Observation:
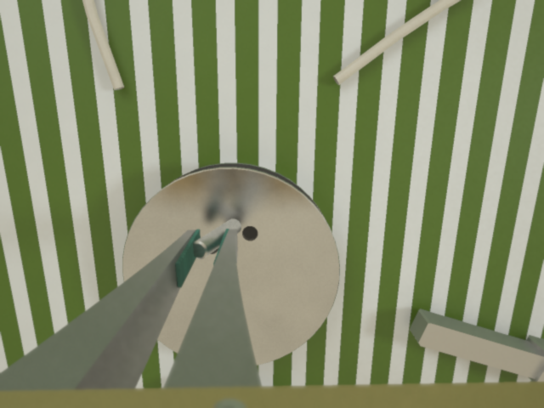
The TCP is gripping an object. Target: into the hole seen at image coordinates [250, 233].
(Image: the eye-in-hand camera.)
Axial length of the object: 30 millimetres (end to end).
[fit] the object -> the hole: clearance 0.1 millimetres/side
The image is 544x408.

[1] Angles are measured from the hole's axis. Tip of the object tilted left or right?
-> Right
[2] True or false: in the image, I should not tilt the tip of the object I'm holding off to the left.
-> False
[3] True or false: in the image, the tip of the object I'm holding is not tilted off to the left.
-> True
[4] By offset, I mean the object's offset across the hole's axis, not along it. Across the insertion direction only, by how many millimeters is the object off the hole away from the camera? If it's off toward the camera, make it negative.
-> -2.7 mm
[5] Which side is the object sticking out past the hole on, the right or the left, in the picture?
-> left
